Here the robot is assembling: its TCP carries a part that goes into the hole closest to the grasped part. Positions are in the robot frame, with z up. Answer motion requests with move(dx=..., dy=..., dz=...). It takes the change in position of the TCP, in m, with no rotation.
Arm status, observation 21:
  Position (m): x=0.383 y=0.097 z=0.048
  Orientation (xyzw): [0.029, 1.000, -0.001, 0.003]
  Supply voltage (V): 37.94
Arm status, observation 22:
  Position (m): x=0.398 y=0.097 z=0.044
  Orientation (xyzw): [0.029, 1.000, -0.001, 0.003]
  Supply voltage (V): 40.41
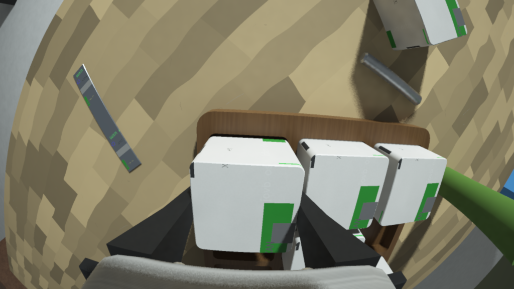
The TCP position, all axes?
x=0.398 y=0.097 z=0.044

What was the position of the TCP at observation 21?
x=0.383 y=0.097 z=0.048

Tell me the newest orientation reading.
[0.029, 1.000, -0.001, 0.003]
